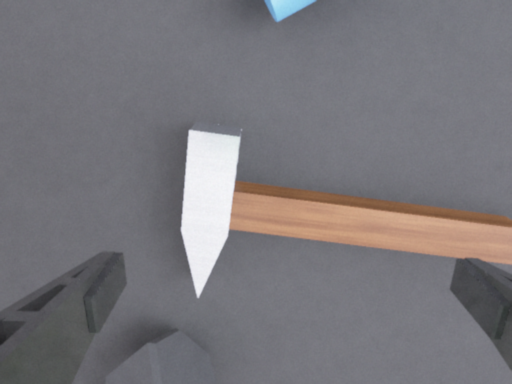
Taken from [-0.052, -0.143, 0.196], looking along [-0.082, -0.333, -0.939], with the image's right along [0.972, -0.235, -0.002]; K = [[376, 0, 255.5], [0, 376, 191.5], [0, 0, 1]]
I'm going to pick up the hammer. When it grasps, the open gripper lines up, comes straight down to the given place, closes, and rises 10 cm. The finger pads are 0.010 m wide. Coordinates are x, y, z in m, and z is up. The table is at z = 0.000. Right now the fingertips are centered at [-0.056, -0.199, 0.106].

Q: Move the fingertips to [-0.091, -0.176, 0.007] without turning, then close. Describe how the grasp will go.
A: It's held firmly, and lifts cleanly.
